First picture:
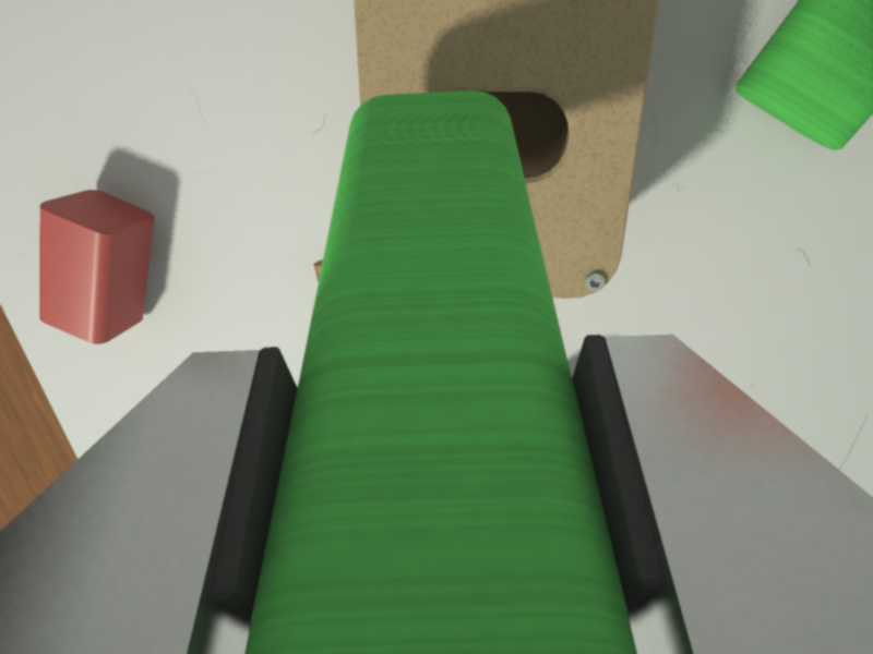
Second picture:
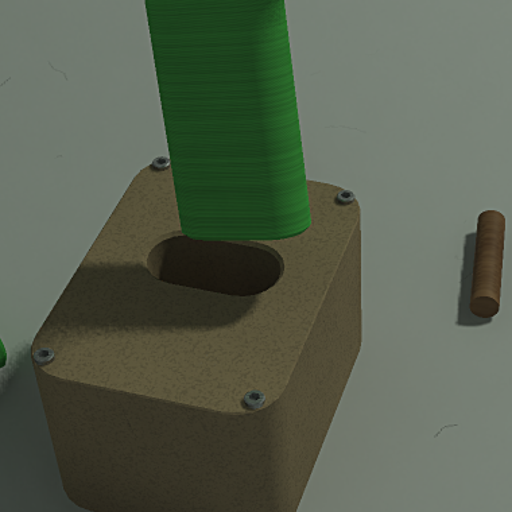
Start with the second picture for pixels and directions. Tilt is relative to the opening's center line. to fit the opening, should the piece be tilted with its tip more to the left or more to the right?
left
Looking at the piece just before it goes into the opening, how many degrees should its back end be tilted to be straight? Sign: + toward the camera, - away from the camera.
+23.7°
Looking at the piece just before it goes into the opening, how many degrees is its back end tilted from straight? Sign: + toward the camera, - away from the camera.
-23.7°
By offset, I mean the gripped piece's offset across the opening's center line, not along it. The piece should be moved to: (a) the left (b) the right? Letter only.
a
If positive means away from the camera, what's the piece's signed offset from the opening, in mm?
-7 mm
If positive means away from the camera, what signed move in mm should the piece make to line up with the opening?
+7 mm
